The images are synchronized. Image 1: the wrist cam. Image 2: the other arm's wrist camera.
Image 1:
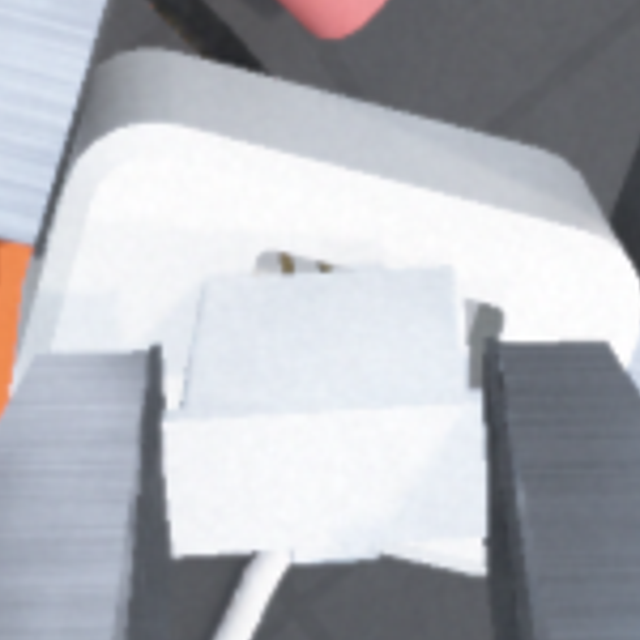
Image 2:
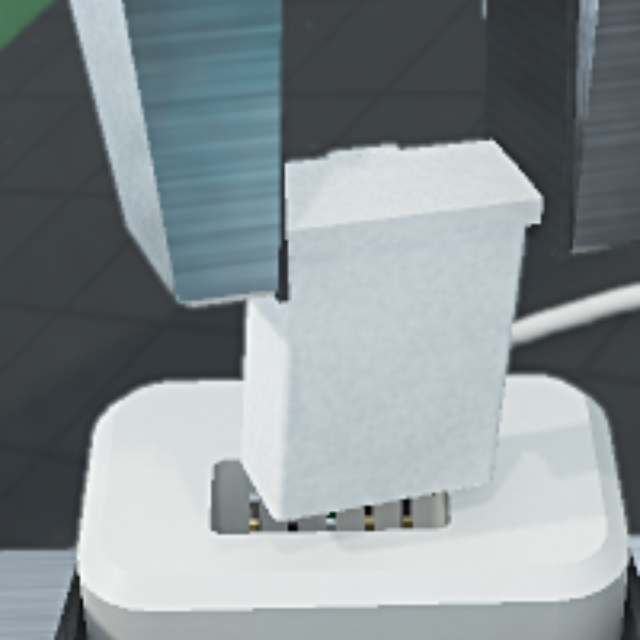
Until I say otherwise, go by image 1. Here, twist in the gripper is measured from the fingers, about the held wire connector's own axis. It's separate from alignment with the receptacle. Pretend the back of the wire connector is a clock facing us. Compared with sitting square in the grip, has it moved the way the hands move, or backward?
It has moved backward, 3°.
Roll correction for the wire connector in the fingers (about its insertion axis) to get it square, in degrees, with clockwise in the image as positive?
3°
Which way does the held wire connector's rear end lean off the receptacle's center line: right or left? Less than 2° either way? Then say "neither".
left
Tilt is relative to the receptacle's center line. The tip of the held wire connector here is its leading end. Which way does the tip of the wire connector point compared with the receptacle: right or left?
Right
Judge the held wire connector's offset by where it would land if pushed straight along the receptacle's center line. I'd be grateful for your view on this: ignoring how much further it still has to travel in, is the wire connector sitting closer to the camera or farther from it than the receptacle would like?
closer
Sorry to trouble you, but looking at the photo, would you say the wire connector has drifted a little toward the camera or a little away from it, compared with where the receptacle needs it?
toward
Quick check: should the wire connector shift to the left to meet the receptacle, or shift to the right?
It should shift to the right.
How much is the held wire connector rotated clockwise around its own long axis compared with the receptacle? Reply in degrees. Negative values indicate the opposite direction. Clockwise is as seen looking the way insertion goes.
-20
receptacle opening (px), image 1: (368, 335)
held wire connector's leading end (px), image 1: (335, 327)
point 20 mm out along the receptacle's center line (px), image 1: (395, 443)
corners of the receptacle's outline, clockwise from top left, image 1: (259, 245), (510, 308), (473, 422), (225, 362)
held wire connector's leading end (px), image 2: (367, 472)
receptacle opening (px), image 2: (330, 493)
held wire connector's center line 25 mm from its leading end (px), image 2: (392, 184)
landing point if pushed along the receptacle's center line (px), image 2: (367, 500)
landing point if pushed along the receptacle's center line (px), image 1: (332, 313)
